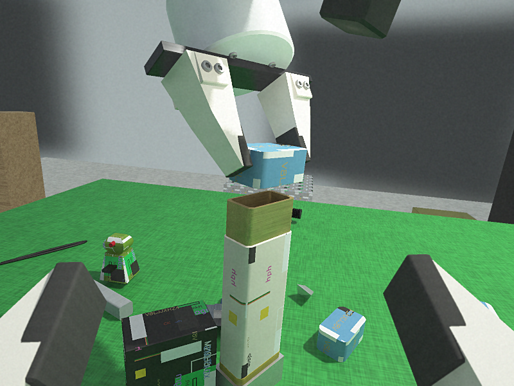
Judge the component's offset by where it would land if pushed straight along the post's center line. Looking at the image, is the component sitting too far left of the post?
No

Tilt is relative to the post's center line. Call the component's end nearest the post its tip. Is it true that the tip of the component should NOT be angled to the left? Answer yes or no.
yes

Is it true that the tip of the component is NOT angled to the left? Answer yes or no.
no
